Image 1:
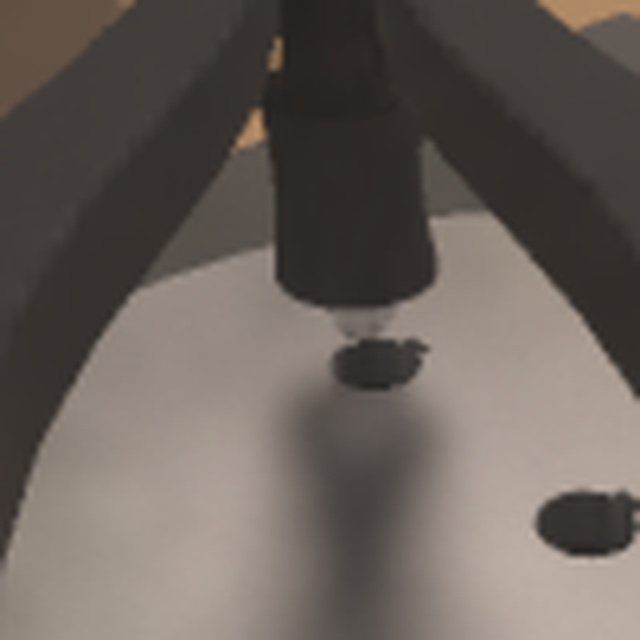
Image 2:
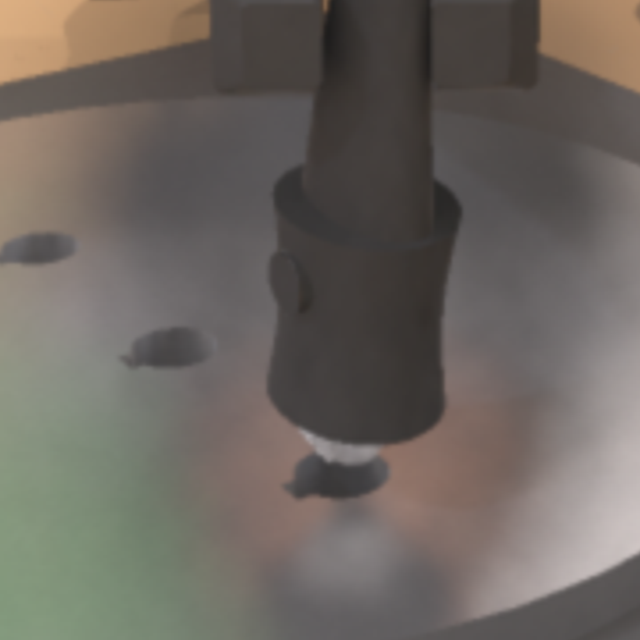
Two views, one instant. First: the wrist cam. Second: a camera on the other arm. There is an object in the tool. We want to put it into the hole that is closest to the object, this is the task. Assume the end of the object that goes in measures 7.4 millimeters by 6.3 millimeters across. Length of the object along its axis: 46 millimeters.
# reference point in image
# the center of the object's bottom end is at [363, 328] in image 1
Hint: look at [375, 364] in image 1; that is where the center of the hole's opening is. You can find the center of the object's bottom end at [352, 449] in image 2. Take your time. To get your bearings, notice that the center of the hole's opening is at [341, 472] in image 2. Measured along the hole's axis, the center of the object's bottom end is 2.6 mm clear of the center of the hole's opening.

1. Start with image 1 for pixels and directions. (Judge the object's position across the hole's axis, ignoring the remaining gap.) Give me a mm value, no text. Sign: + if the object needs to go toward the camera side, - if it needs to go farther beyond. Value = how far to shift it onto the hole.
1.1
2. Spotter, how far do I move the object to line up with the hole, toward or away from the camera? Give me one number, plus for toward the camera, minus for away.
+1.1 mm
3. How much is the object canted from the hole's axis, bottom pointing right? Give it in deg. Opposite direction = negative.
3.7
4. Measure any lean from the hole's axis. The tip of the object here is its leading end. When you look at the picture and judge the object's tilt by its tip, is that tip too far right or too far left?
The tip is too far right.
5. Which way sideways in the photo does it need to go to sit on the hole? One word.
right
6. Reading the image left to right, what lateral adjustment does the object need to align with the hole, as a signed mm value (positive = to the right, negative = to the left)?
+0.8 mm
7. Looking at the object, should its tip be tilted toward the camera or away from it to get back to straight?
away
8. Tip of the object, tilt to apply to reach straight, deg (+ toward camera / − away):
-4.2°
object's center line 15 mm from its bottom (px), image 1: [344, 152]
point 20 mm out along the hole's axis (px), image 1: [368, 135]
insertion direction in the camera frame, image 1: [0.03, 0.95, 0.32]
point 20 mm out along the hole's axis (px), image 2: [336, 225]
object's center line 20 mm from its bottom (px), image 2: [366, 207]
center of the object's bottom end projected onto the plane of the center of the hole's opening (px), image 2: [353, 480]
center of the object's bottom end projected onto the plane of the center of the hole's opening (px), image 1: [364, 356]
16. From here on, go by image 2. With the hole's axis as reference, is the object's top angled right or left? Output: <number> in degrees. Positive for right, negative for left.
3.7
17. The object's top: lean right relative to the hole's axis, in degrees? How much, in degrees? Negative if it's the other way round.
3.7
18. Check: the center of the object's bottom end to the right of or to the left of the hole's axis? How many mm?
0.8 mm right
